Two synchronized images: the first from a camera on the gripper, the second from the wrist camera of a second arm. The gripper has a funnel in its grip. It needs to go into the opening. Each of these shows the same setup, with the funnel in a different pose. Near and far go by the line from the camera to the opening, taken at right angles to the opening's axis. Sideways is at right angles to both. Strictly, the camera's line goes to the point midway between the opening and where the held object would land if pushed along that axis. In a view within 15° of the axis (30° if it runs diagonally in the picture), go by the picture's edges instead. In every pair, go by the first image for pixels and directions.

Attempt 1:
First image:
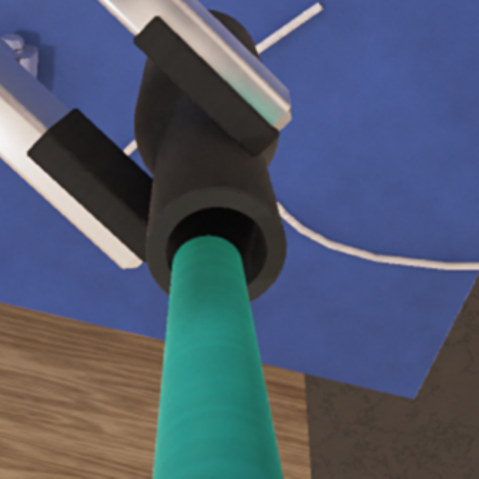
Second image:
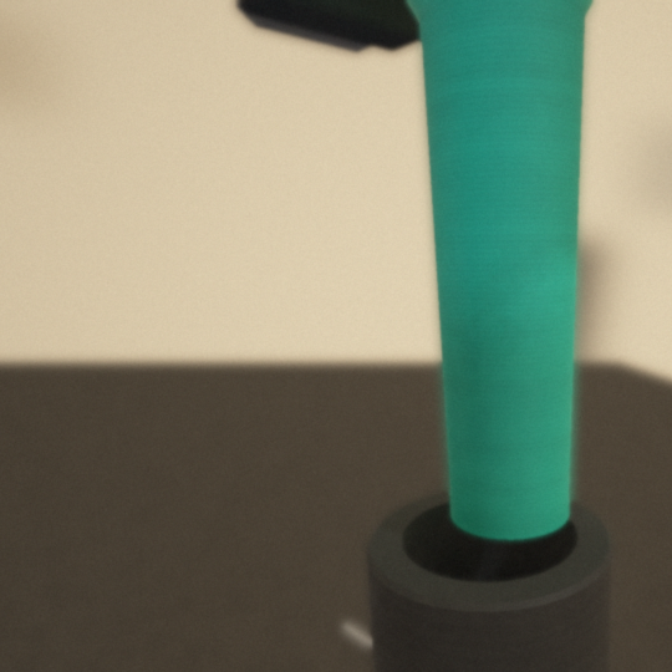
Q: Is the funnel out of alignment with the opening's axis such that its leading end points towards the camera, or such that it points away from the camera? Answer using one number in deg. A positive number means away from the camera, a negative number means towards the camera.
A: 0

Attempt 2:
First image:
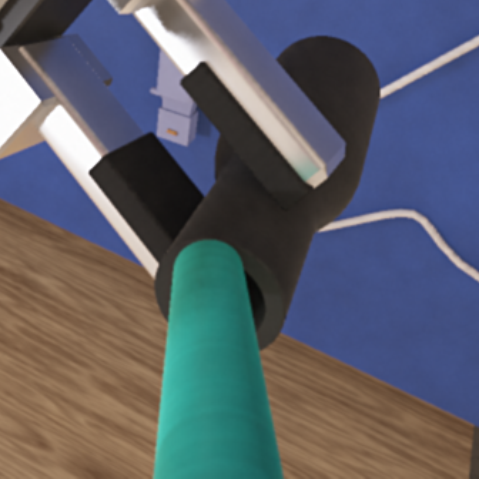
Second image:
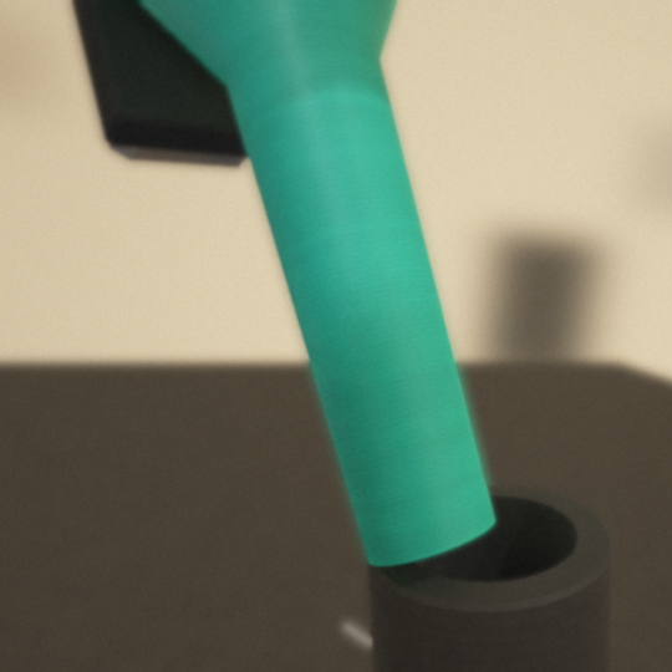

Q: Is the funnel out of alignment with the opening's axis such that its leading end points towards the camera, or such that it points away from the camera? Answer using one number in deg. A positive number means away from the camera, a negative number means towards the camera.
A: +9

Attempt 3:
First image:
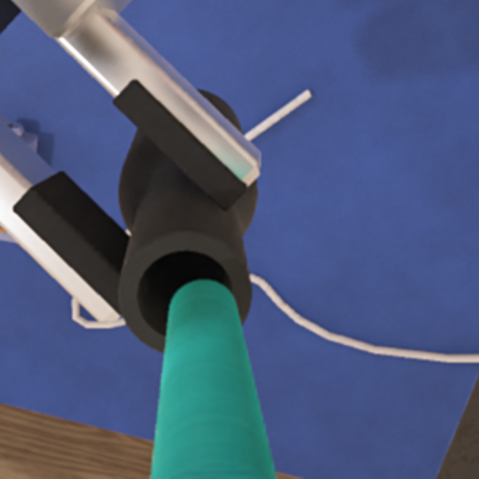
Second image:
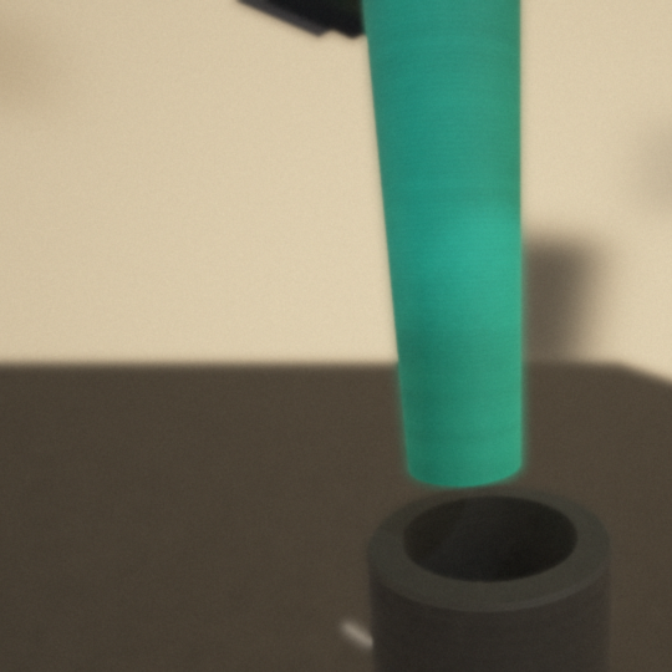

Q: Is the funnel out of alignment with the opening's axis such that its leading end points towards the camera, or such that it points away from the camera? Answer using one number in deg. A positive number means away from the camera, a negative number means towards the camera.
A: 0

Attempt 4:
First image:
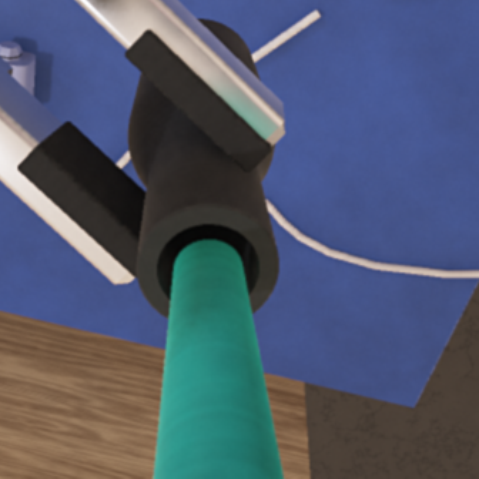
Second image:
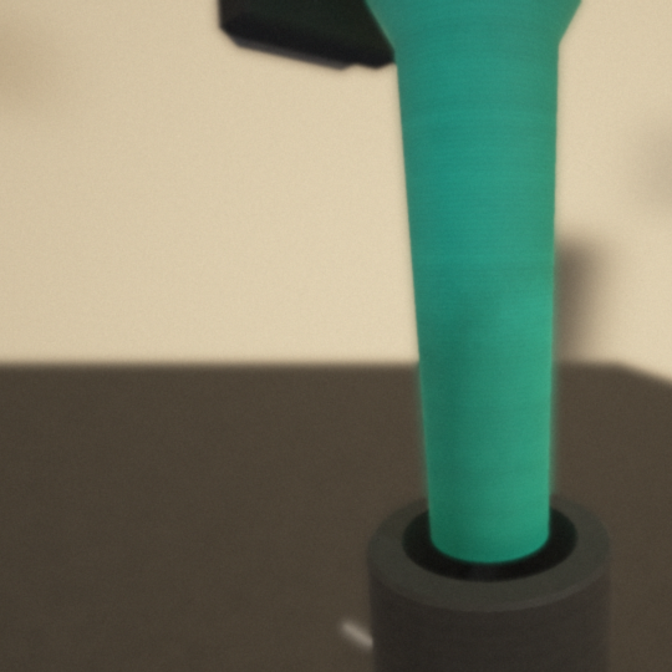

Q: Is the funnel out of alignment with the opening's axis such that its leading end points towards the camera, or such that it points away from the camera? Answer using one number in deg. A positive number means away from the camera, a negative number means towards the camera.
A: 0

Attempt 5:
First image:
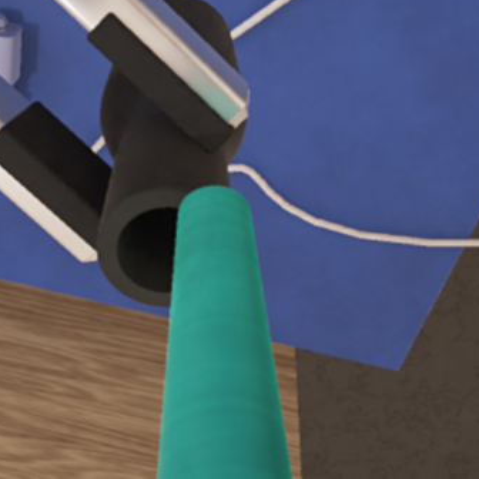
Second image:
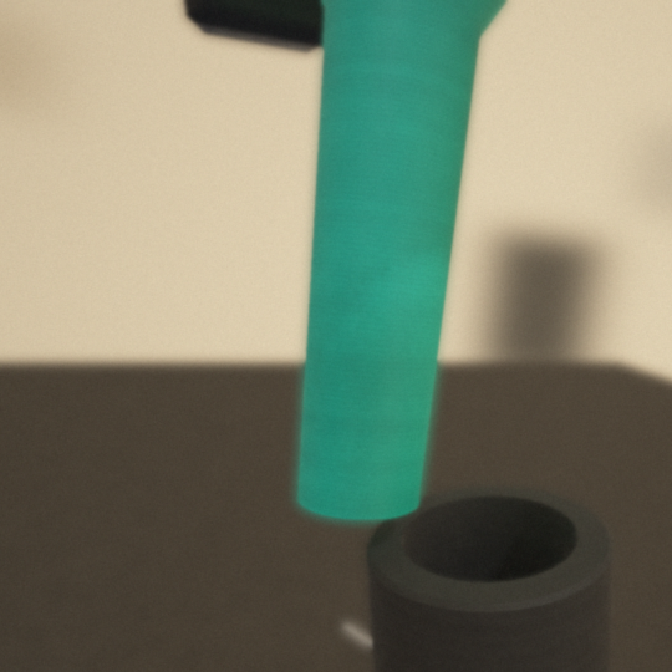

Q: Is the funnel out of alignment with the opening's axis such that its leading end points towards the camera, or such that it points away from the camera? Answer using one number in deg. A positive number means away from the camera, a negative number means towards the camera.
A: -10

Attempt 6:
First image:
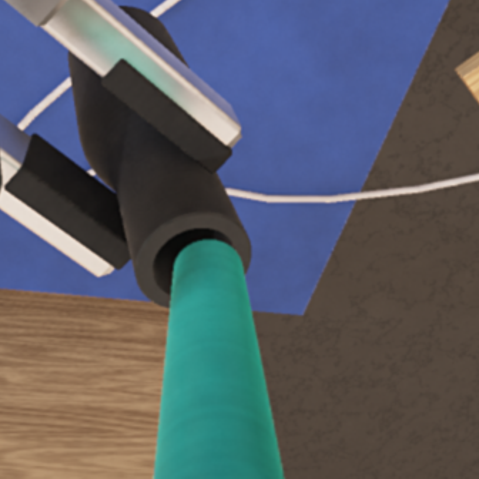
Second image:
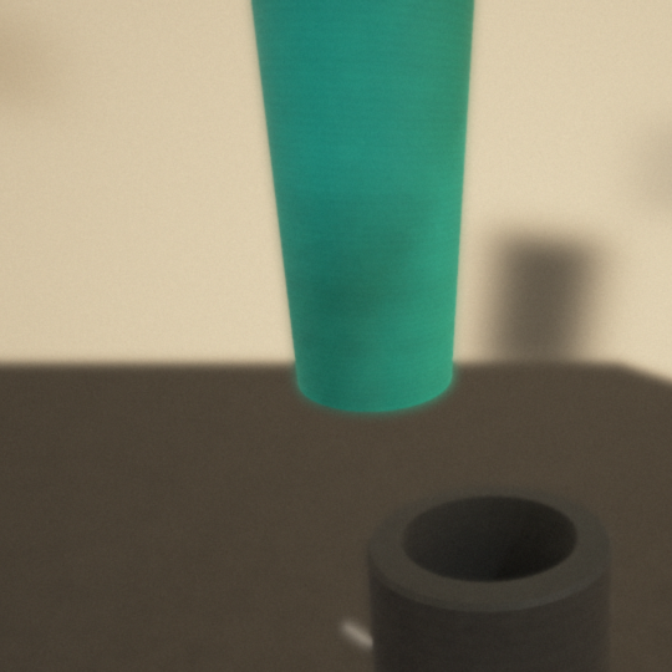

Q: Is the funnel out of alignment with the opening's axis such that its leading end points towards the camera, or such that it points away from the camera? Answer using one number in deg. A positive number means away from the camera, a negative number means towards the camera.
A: +10
